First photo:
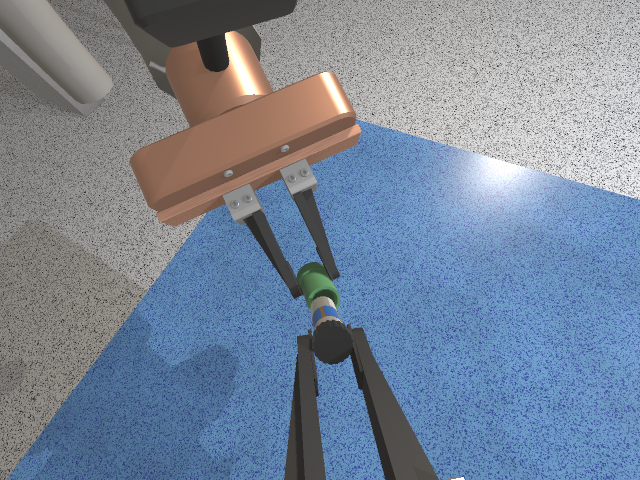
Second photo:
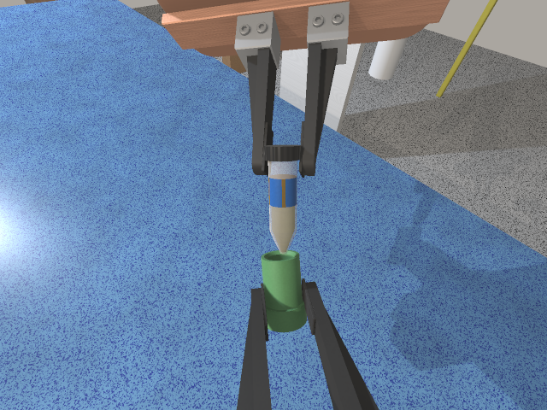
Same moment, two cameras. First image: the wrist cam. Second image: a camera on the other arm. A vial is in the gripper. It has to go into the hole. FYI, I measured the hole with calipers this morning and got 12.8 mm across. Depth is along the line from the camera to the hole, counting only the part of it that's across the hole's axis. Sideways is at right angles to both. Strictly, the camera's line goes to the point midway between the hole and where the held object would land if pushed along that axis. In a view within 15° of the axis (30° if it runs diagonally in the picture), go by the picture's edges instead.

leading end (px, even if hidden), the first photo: [320, 300]
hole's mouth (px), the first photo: [324, 301]
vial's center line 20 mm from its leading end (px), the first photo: [324, 315]
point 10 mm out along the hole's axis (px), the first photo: [328, 311]
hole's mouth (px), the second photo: [280, 255]
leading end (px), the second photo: [283, 252]
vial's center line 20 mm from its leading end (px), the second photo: [283, 212]
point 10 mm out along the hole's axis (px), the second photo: [278, 234]
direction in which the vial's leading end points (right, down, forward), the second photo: [0.02, 0.96, 0.28]
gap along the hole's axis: 1.9 mm
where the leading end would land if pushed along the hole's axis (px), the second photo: [283, 256]
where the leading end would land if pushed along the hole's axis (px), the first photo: [319, 299]
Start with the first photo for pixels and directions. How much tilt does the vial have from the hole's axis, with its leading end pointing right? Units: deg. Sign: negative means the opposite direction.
3
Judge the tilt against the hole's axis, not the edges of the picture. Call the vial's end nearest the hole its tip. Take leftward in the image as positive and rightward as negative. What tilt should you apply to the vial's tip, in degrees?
3°
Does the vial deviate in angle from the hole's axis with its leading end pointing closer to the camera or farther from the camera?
farther
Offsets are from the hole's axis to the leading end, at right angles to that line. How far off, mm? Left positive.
1.5 mm
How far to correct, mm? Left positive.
-1.5 mm
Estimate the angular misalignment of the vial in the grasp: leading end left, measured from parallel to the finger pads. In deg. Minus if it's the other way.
0
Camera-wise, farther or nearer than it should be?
Nearer
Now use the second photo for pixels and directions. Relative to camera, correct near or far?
Far
